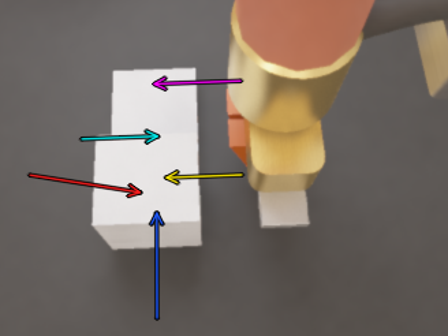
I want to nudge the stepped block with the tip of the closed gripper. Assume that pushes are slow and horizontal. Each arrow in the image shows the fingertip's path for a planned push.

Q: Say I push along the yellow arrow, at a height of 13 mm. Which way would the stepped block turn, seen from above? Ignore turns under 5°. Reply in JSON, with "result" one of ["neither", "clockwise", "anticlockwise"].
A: {"result": "neither"}

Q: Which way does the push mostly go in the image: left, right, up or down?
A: left
